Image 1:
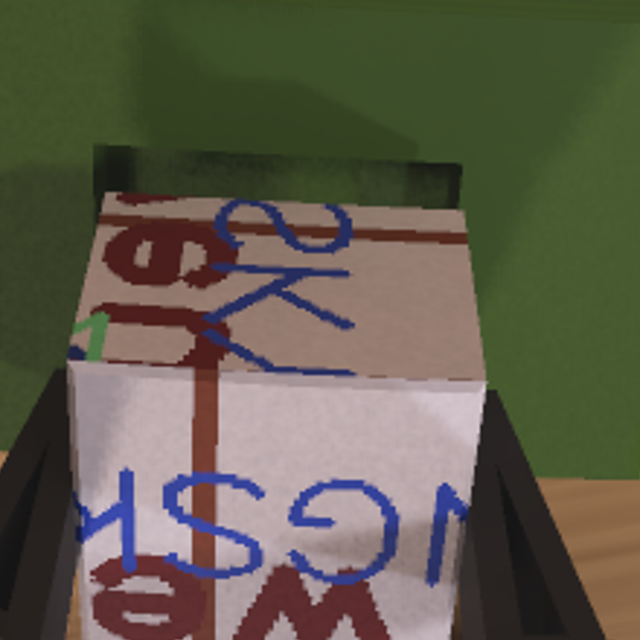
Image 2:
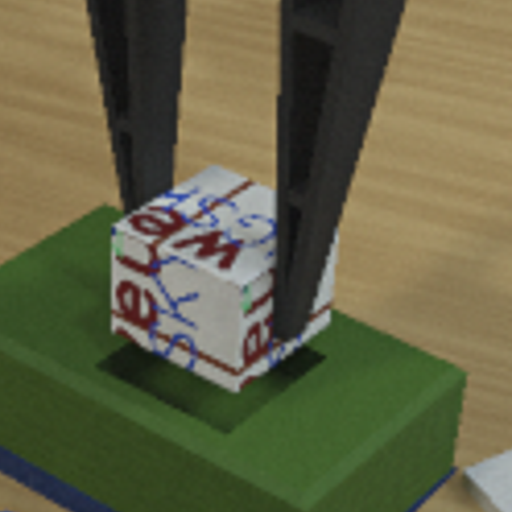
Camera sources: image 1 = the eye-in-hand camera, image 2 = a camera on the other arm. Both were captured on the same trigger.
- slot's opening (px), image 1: (270, 305)
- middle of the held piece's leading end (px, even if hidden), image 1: (277, 340)
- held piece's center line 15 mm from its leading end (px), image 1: (272, 464)
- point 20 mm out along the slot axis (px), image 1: (262, 463)
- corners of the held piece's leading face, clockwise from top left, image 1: (114, 194), (455, 212), (425, 467), (119, 452)
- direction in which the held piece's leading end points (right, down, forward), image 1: [-0.02, -0.38, 0.92]
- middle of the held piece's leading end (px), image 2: (221, 328)
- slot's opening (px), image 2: (211, 361)
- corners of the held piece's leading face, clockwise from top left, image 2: (116, 332), (208, 270), (324, 325), (235, 392)
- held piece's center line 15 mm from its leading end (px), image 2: (225, 255)
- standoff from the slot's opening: 6.6 mm
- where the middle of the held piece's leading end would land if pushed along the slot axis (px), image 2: (219, 359)
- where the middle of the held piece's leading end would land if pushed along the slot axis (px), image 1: (280, 293)
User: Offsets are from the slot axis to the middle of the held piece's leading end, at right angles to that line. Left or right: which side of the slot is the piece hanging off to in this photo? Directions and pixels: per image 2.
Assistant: right
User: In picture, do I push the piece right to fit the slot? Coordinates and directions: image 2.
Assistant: No
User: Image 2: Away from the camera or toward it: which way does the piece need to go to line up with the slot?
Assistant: toward
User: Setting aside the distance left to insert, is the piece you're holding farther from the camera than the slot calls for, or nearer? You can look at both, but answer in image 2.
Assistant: Farther
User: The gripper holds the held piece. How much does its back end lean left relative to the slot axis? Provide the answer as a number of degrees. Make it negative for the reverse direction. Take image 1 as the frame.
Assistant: 0.0
